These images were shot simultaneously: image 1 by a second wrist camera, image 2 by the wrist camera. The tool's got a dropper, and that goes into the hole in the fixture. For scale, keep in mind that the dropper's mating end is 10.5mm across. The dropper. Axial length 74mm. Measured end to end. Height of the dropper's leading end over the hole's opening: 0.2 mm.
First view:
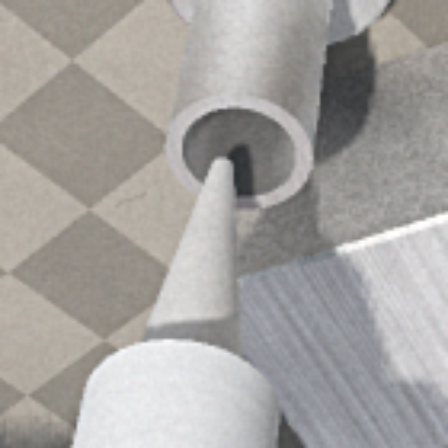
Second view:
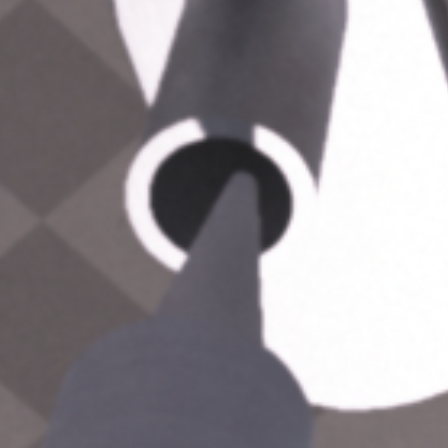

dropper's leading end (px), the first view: [222, 166]
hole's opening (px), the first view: [239, 153]
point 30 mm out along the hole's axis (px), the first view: [202, 376]
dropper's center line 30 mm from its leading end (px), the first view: [185, 391]
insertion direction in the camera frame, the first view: [0.01, -0.68, 0.73]
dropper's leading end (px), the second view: [243, 184]
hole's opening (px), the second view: [221, 201]
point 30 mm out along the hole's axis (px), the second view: [166, 428]
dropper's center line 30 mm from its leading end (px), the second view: [189, 408]
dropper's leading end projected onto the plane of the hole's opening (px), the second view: [243, 183]
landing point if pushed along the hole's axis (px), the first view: [222, 165]
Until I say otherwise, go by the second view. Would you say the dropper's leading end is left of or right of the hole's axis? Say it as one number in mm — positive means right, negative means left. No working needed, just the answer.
1
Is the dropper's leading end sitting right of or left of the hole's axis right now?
right
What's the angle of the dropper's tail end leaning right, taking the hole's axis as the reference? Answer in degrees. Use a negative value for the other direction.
0
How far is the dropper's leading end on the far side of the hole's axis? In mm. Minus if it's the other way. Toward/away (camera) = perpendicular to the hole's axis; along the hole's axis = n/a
-2
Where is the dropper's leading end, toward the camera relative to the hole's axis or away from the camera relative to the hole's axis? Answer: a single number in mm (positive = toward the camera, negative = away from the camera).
2
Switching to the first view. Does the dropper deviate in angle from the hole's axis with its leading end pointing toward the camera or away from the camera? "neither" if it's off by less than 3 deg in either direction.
neither
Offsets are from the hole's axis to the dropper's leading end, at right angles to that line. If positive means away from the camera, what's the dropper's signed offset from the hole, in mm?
+2 mm
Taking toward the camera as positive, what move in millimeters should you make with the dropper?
2 mm
